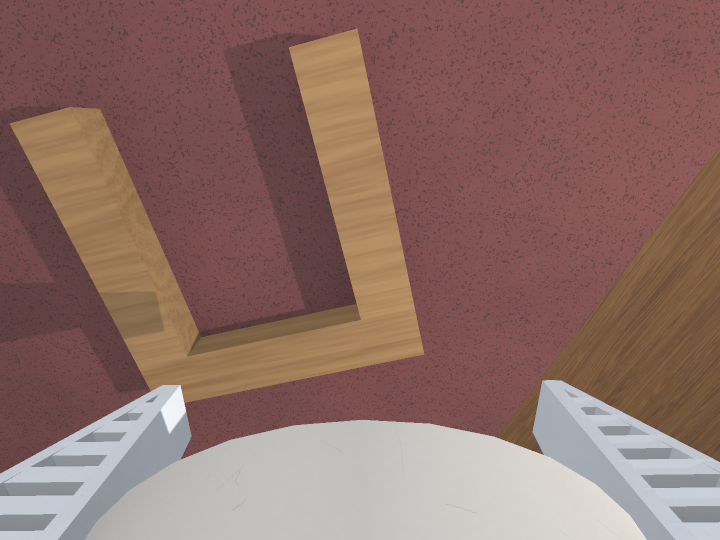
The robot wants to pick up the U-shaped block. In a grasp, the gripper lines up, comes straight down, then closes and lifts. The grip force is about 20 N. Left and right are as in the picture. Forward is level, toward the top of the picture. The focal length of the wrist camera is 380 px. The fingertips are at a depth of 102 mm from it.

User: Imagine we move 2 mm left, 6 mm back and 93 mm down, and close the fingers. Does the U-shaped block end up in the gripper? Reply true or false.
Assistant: true
